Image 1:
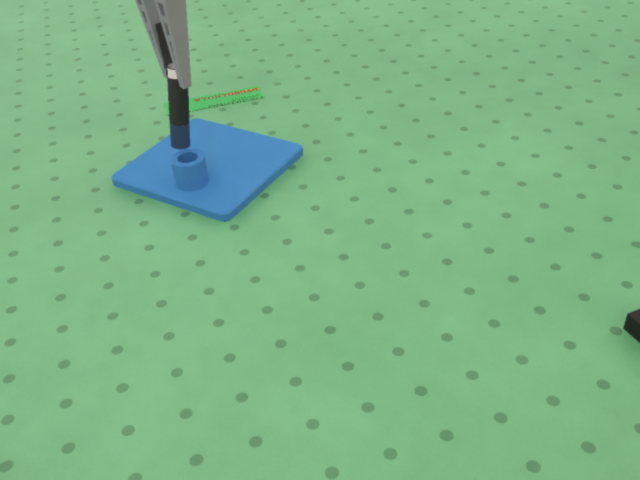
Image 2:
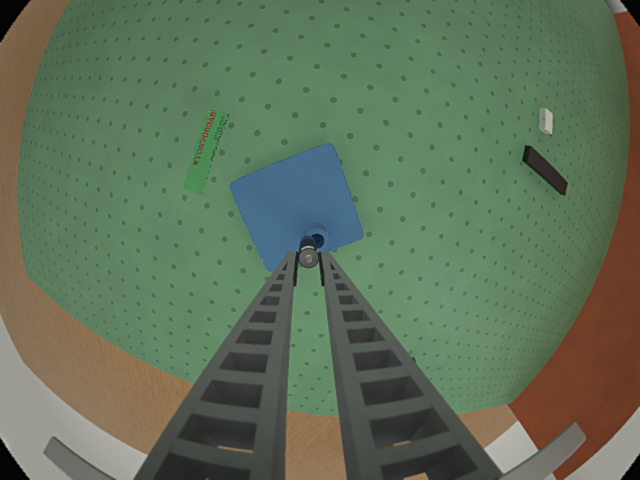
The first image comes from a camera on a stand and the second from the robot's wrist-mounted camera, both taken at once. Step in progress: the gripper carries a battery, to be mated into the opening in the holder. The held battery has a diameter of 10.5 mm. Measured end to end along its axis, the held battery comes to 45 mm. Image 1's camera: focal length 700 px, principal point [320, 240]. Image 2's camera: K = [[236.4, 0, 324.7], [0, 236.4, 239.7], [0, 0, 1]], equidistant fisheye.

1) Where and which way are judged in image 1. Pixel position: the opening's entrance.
[187, 157]

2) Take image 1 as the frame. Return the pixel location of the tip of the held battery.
[180, 145]

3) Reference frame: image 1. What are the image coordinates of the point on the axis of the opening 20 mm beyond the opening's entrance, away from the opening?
[180, 124]

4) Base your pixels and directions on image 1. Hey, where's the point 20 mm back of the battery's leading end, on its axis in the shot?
[179, 110]

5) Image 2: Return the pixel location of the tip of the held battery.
[307, 243]

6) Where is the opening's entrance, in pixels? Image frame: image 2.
[316, 241]

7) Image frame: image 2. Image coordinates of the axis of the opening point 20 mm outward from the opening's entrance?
[318, 251]

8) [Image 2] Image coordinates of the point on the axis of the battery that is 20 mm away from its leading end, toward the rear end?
[308, 248]

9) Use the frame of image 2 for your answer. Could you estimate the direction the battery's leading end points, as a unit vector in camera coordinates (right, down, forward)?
[-0.09, -0.16, 0.98]

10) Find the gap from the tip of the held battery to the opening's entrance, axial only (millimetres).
4.6

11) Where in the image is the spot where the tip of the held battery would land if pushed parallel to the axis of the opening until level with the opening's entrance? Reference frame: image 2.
[307, 240]

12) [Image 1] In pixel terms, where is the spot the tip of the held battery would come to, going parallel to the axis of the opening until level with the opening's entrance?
[182, 152]

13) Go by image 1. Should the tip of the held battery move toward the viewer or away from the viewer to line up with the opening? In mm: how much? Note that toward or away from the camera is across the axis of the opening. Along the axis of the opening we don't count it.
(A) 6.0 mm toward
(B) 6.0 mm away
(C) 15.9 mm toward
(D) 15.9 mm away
A

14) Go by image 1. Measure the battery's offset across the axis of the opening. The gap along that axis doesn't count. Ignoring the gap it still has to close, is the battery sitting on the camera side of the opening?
No

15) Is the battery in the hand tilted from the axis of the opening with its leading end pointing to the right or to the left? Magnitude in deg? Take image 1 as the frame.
8° left

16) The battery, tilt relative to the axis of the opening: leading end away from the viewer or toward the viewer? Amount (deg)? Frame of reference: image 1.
3° toward

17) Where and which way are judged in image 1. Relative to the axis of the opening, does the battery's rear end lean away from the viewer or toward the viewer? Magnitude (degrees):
3° away
